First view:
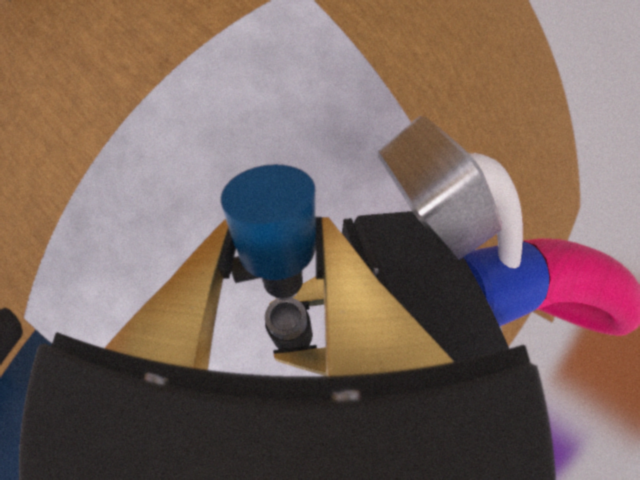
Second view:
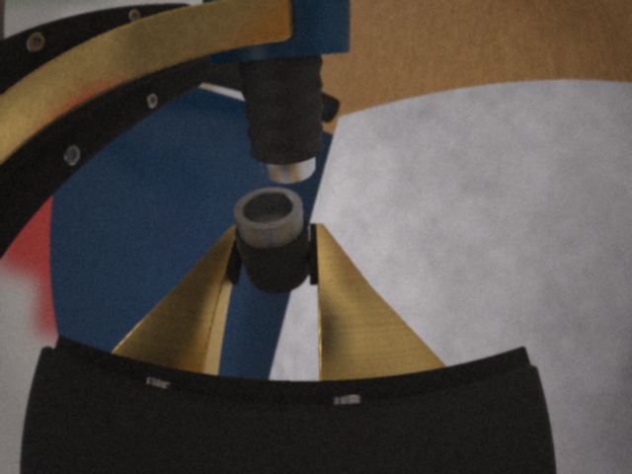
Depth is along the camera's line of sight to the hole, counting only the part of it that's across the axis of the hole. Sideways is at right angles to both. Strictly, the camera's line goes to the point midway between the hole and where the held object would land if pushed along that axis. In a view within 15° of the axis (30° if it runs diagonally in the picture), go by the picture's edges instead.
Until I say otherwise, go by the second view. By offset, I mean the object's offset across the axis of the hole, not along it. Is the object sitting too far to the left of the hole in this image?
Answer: No

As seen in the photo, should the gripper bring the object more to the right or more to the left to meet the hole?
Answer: It should bring it more to the left.

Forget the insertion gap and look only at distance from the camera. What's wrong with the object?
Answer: Too close to the camera.

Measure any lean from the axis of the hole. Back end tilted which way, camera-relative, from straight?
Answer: Toward the camera.

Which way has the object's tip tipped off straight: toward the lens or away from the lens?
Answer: Away from the lens, by 3°.
